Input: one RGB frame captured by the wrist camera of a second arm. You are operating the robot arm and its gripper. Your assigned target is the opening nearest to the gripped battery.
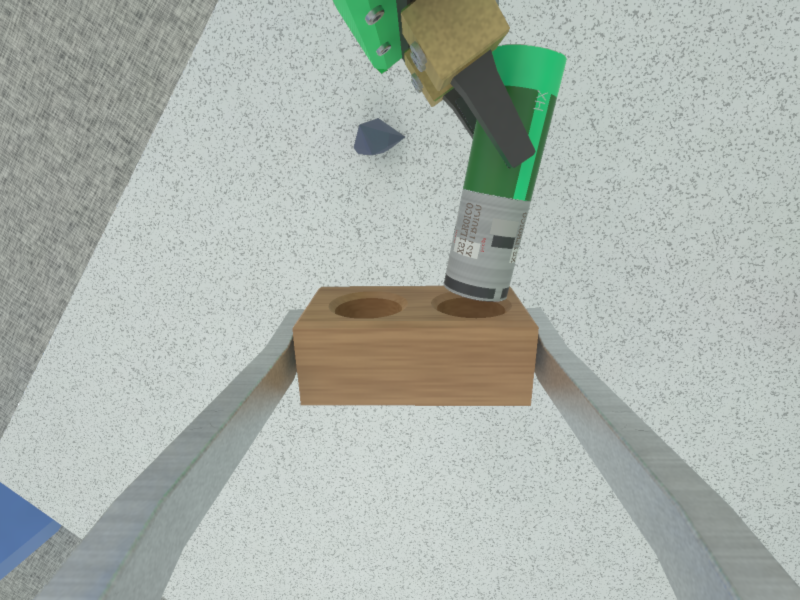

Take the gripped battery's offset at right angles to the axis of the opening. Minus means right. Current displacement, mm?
-1.1 mm

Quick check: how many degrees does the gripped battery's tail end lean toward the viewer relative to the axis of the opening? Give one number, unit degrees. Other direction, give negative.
-3

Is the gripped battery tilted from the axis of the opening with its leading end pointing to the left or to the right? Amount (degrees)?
10 degrees left

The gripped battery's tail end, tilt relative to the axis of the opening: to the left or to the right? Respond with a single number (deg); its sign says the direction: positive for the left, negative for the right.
-10

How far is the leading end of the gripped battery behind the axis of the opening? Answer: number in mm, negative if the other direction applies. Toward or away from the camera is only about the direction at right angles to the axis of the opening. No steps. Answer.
-5.6

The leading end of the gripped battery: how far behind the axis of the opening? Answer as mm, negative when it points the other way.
-5.6
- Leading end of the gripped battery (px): (474, 291)
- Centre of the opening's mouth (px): (470, 303)
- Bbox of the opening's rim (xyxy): [437, 292, 505, 315]
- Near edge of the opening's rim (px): (470, 315)
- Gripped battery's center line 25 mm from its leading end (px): (491, 215)
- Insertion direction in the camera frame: [0.02, 0.94, 0.34]
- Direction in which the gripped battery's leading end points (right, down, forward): [-0.16, 0.94, 0.32]
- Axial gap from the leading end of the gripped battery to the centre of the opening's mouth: 6.3 mm
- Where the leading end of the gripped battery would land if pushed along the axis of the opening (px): (473, 309)
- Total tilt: 10 degrees
